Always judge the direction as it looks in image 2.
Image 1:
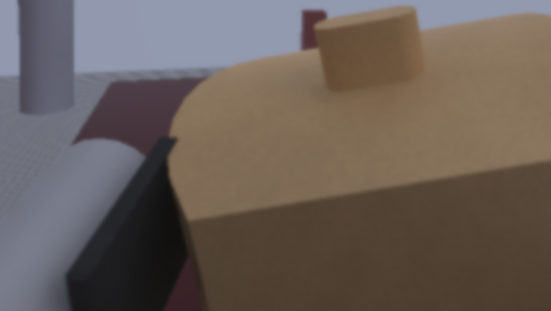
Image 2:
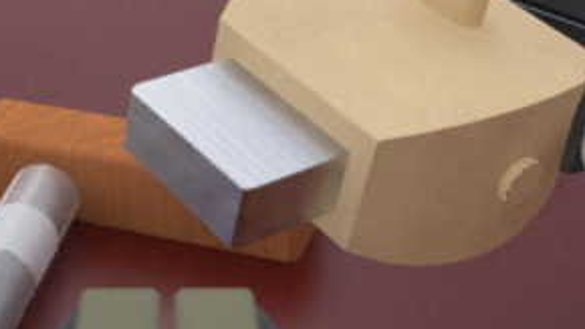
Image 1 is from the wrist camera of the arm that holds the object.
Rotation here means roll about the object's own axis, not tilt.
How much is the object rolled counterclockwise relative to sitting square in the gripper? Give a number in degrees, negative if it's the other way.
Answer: -12
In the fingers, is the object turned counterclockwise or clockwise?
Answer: clockwise
